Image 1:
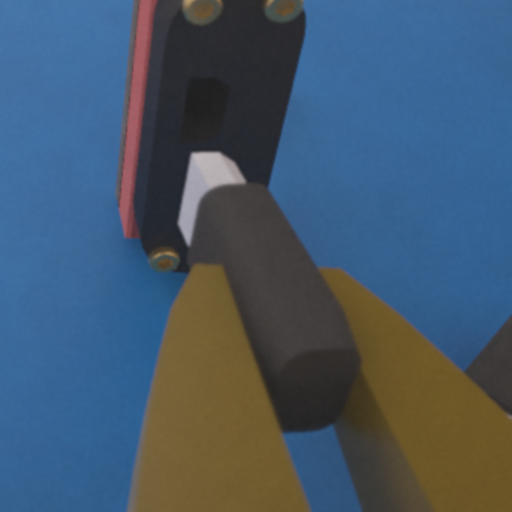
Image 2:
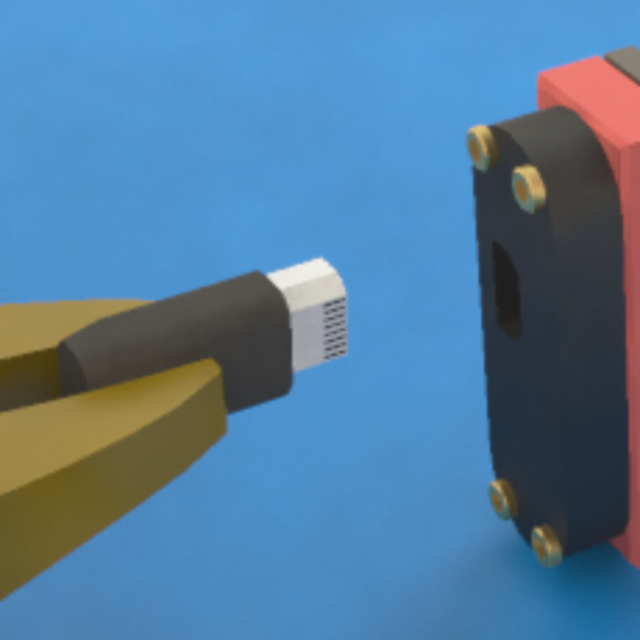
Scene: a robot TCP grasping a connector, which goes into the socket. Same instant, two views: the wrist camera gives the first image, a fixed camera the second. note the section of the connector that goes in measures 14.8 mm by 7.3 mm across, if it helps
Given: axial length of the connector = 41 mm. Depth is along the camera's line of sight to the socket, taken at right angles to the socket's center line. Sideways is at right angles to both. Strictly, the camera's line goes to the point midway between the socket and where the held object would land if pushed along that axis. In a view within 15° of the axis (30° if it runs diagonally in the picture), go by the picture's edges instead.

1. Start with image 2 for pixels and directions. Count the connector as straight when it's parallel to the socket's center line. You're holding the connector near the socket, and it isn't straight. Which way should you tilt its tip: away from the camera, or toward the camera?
toward
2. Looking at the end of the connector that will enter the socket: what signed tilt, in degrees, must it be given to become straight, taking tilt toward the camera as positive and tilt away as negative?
5°
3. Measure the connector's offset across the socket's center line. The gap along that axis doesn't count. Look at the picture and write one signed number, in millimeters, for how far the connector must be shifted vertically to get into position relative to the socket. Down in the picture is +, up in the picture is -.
+5.3 mm
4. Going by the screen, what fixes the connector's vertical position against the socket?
Bring it lower
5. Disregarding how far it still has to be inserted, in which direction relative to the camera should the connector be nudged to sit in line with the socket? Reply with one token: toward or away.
toward
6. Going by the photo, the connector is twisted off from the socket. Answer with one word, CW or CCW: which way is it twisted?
CW
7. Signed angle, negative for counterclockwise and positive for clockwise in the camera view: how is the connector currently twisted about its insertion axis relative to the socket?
2°
